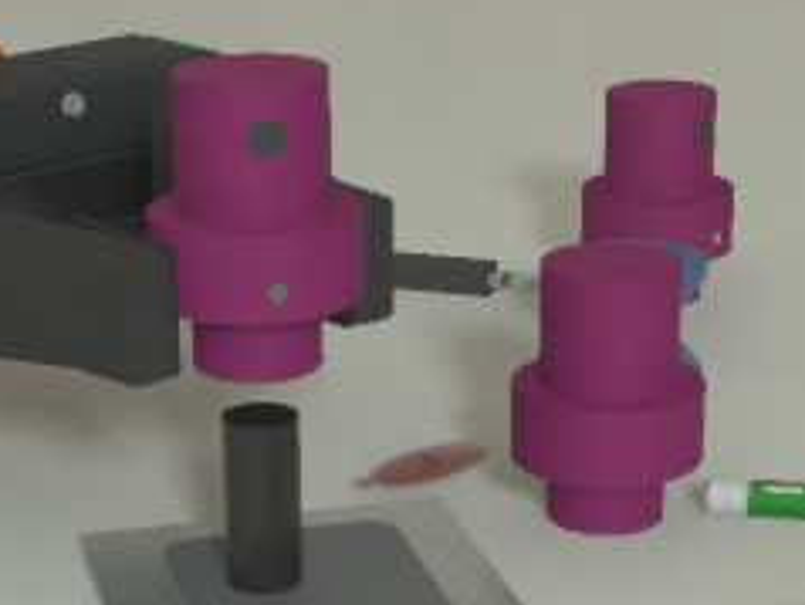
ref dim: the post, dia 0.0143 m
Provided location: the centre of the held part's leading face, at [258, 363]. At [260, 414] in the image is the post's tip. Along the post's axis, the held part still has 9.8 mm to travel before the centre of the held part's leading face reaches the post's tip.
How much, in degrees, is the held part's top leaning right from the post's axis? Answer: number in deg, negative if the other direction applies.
0

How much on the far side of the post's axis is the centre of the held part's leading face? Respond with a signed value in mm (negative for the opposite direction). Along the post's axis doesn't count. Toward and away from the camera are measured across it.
0.0
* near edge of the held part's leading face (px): [259, 384]
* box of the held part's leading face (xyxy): [193, 343, 323, 384]
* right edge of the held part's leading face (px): [323, 361]
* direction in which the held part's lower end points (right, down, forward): [0.03, 0.92, 0.38]
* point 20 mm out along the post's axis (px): [257, 308]
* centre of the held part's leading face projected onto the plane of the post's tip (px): [260, 414]
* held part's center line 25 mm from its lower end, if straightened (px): [254, 227]
